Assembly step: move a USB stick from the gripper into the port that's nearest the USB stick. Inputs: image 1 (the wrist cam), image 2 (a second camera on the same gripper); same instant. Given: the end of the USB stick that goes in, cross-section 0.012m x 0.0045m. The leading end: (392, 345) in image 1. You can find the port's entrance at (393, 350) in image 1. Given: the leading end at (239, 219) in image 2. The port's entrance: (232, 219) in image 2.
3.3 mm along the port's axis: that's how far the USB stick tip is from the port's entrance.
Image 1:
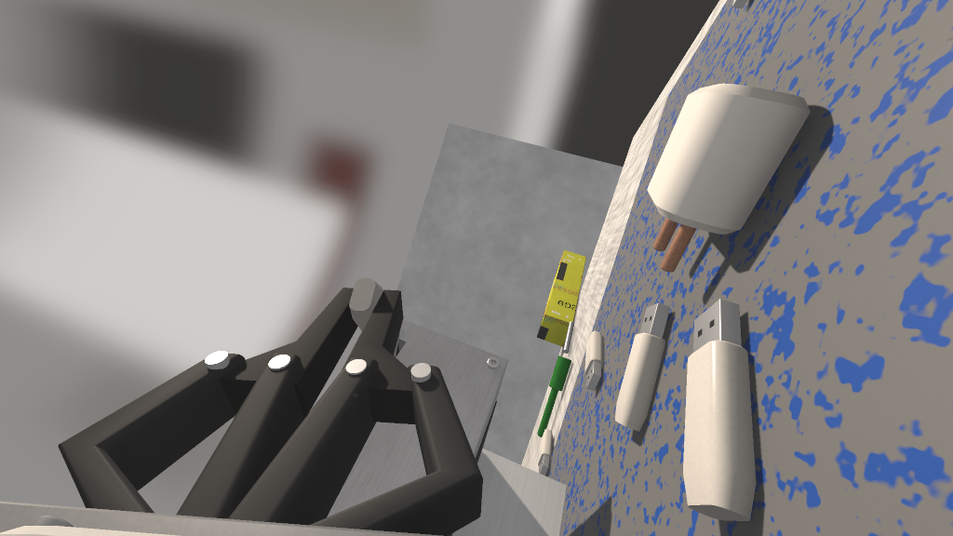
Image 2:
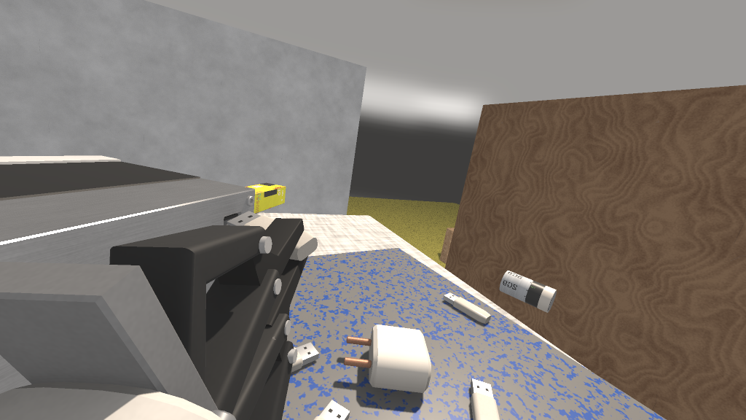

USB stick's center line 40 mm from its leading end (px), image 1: (367, 301)
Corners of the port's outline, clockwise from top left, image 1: (395, 337), (406, 341), (390, 364), (379, 359)
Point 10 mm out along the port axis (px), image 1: (393, 334)
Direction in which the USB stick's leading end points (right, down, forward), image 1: [0.00, 0.54, 0.84]
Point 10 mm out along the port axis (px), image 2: (251, 223)
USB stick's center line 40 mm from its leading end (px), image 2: (298, 245)
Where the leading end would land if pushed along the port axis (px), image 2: (232, 218)
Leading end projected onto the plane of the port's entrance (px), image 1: (392, 350)
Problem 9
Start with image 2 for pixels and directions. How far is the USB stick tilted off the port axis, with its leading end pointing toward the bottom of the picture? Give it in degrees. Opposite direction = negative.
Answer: -7
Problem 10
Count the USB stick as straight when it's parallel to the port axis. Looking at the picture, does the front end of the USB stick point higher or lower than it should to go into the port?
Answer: higher
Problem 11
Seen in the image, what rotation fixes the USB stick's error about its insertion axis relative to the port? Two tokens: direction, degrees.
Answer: clockwise 18
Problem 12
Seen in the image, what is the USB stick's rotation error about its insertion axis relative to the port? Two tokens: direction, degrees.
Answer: anticlockwise 18
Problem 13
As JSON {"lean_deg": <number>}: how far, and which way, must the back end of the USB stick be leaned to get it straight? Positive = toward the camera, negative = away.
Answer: {"lean_deg": -19}
